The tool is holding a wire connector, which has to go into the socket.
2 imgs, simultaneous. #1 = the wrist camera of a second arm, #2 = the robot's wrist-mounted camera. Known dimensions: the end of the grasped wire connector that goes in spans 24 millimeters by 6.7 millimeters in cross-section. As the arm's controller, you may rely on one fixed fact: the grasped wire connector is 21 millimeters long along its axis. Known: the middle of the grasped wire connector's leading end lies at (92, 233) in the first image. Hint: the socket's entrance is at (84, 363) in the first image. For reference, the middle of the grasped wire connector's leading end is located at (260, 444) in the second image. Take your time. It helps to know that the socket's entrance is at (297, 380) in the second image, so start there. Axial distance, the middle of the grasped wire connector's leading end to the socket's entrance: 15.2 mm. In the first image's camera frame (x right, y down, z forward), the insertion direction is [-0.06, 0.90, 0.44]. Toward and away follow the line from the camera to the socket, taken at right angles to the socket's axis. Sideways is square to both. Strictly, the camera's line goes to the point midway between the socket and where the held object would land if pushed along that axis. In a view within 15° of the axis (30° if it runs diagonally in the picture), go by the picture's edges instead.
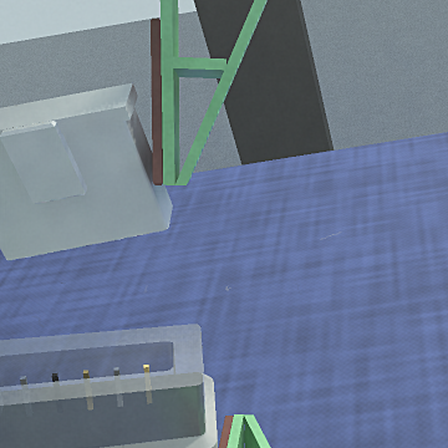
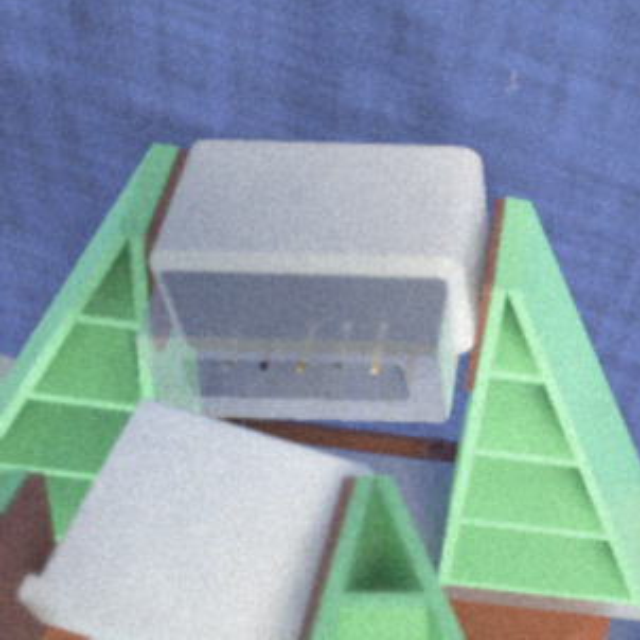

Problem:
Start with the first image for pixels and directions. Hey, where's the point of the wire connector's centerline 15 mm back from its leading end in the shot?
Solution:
(51, 147)
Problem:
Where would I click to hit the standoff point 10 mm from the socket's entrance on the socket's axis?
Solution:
(76, 304)
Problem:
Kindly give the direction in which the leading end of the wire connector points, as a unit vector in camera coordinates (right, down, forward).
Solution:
[0.14, 0.80, 0.59]
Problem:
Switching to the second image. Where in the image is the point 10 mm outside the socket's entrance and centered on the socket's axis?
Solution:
(277, 458)
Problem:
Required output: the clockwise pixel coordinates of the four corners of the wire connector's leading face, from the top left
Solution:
(140, 394), (373, 466), (376, 492), (152, 423)
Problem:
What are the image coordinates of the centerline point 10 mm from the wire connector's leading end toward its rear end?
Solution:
(213, 539)
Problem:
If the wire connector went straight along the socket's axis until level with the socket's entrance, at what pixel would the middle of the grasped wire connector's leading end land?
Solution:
(293, 320)
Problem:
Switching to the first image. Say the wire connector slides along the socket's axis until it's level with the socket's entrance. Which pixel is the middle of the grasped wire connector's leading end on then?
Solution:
(102, 319)
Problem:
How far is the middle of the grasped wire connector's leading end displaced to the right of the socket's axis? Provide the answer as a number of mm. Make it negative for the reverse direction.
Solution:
3.3
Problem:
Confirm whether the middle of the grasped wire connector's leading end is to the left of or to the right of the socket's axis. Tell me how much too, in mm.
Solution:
Right, 3.3 mm
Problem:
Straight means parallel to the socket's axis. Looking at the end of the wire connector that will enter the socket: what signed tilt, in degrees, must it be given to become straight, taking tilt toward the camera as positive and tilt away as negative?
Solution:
5°
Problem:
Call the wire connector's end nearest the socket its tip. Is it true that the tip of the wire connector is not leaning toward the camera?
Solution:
Yes
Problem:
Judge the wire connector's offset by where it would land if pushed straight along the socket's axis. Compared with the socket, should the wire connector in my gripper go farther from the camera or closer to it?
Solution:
It should go closer to the camera.
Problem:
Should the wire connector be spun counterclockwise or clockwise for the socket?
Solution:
Counterclockwise
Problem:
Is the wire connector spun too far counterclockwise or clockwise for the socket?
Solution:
Clockwise
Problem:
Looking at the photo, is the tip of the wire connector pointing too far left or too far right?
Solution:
It's pointing too far right.
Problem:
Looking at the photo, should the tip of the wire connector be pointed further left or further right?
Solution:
It should be pointed further left.
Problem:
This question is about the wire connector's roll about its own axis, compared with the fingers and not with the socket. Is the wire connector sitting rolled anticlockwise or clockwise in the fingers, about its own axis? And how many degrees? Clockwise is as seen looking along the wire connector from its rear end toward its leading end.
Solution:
Clockwise, 4°
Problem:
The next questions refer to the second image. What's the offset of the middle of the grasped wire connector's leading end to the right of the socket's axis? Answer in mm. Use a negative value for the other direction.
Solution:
-2.0
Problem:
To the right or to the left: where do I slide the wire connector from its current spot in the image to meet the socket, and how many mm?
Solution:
To the right, 2.0 mm
